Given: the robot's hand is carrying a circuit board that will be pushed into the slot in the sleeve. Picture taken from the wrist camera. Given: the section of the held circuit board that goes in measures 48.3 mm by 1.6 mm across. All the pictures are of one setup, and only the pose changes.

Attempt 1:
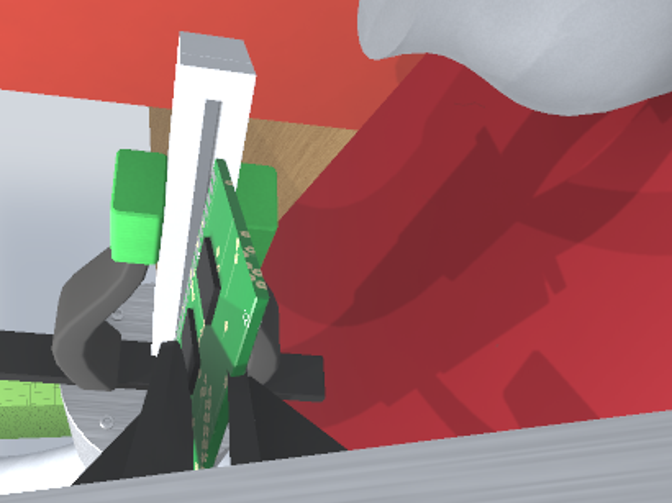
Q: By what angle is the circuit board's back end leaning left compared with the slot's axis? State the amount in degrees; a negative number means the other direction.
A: -3.5

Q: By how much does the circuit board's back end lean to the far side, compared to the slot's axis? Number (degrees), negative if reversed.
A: 0.3

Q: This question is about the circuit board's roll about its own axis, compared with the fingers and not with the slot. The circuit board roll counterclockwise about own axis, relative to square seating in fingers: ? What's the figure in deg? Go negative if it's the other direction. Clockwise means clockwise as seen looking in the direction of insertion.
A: -21.3

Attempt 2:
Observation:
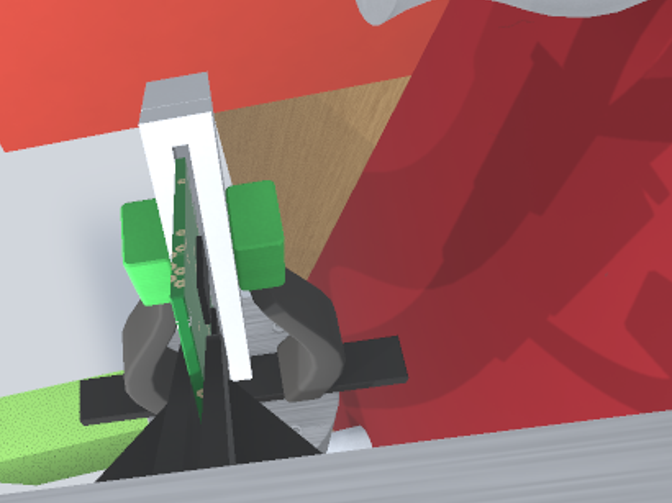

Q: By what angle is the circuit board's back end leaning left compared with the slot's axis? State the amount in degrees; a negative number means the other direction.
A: 0.0

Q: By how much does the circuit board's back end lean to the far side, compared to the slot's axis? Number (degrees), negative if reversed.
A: 0.0

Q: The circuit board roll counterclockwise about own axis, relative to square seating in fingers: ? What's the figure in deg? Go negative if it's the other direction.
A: 0.0

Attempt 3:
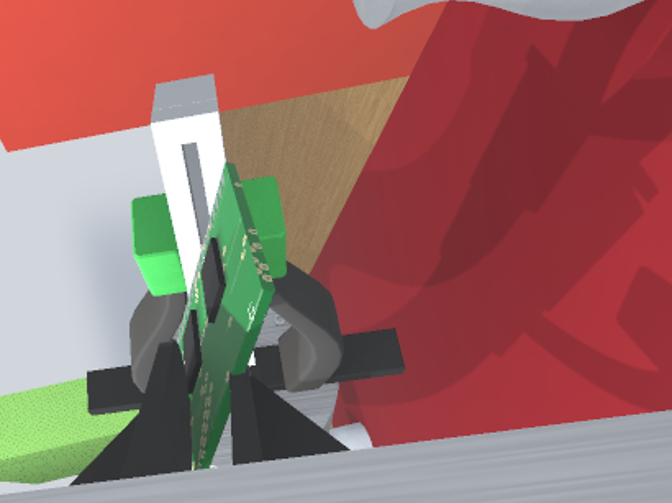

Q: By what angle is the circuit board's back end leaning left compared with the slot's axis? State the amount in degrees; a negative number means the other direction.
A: -3.1

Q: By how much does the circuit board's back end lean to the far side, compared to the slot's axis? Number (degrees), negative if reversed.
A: -1.8

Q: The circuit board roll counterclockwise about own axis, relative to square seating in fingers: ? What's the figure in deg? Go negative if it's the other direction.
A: -23.5

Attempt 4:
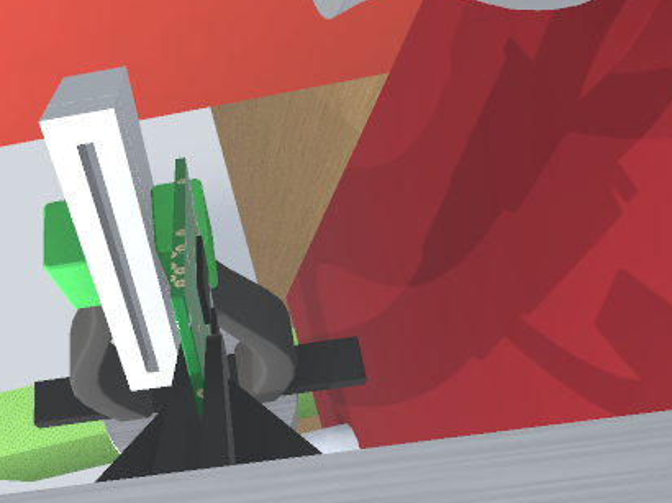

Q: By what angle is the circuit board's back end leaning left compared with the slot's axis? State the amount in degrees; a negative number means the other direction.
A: 0.1

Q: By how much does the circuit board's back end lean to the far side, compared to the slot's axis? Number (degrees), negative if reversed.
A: -0.5

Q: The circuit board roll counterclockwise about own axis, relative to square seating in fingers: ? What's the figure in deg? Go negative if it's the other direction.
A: 0.0

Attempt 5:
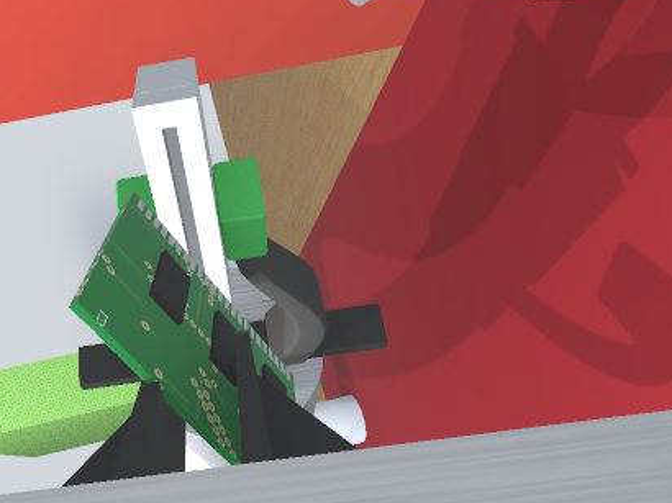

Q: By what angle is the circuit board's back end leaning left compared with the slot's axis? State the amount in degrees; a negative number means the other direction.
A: 5.0

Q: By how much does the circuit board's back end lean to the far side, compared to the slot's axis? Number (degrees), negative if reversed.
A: -9.0

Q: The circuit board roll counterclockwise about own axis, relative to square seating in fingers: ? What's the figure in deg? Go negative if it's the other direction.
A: 29.4

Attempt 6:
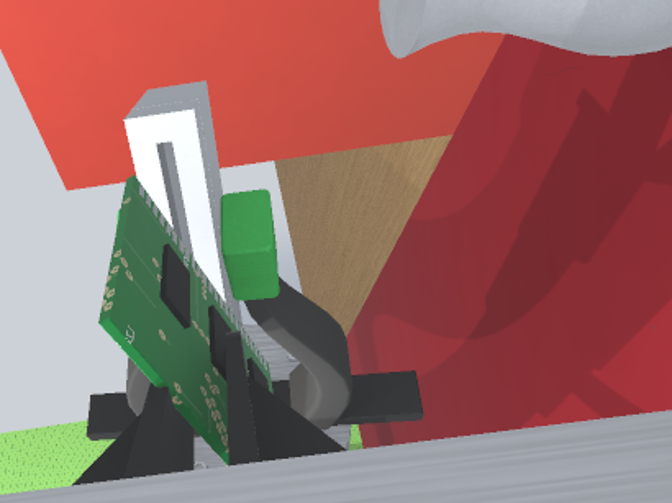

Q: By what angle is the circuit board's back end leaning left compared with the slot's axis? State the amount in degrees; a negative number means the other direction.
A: -7.0

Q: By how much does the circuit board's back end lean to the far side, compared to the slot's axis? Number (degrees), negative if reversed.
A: 3.3

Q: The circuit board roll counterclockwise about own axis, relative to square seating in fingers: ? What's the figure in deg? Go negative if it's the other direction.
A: 21.5

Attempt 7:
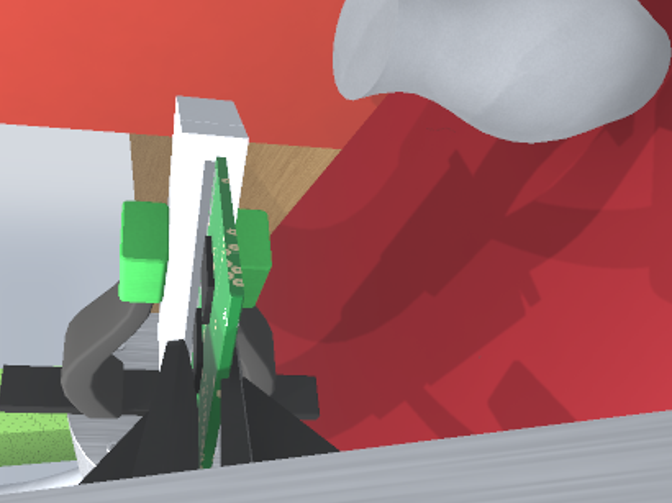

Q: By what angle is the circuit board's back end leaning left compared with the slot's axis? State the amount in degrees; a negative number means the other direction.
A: 3.3

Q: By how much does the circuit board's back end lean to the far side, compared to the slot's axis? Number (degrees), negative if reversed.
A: 1.4

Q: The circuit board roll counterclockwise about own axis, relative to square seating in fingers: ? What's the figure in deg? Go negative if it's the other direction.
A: -15.9

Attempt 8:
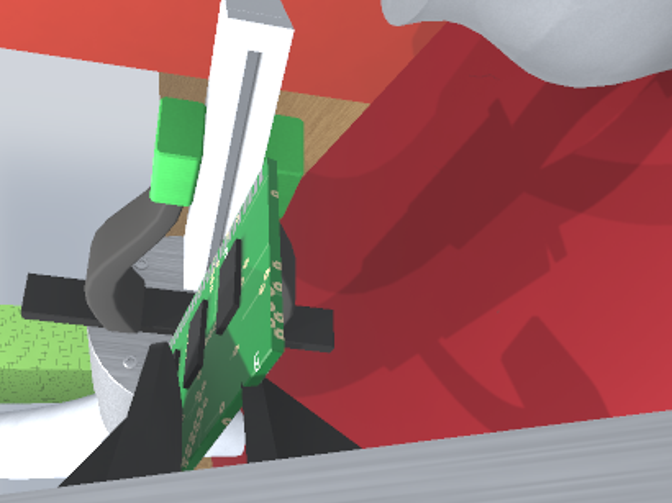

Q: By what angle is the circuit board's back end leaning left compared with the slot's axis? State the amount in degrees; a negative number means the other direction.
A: 4.7

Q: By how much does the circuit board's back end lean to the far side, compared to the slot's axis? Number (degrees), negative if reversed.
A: 5.9

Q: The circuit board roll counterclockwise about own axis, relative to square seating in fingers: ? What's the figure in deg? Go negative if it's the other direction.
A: -30.6
